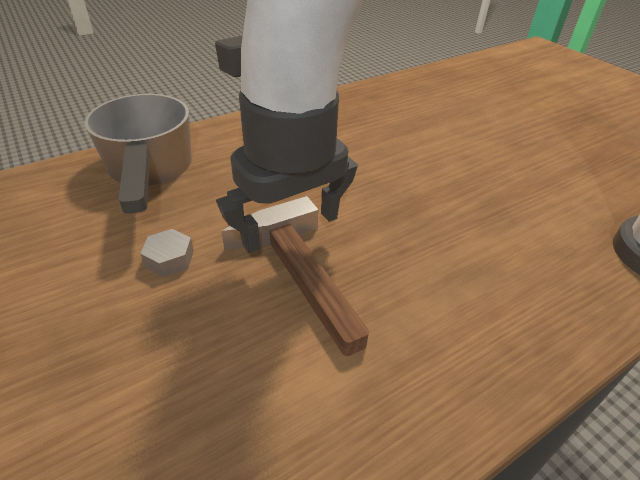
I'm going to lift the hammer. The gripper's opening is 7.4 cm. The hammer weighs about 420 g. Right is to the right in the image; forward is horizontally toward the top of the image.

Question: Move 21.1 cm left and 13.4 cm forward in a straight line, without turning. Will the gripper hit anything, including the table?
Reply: Yes.
